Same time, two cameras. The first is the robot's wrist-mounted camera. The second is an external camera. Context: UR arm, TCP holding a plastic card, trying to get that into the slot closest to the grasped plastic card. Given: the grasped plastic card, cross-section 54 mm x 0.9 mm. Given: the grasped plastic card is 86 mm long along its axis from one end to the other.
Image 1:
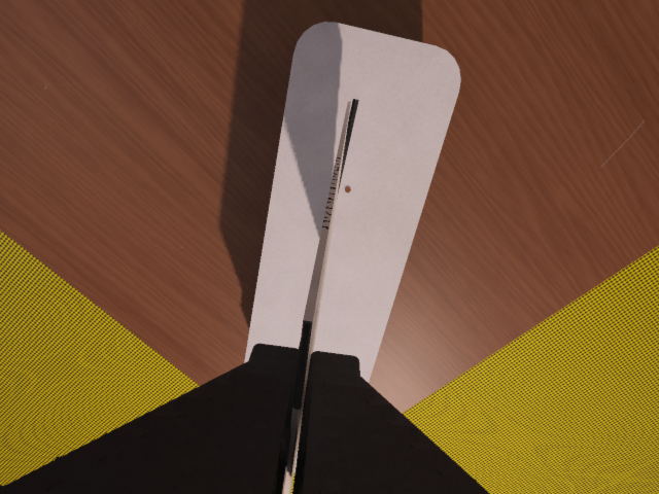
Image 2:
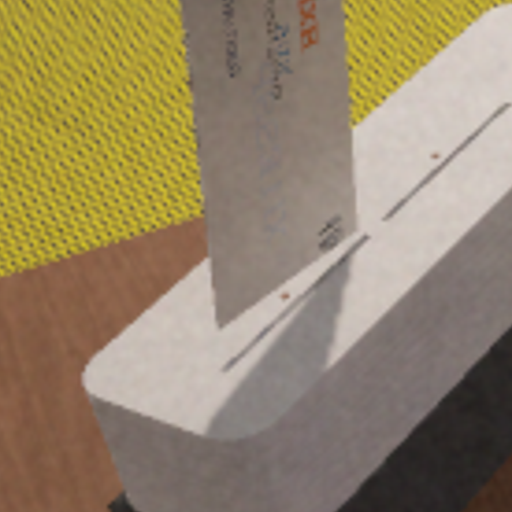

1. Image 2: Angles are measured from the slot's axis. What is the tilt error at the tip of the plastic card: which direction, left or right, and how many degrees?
Left, 9°

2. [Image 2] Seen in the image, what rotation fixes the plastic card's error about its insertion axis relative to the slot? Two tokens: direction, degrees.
clockwise 4

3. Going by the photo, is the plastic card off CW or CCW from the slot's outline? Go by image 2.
It's off 4° CCW.

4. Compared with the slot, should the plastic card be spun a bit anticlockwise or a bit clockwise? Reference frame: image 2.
clockwise

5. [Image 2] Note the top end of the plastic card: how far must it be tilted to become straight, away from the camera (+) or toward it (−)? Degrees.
-7°

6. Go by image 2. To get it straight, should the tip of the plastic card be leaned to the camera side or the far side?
Lean it 7° to the far side.
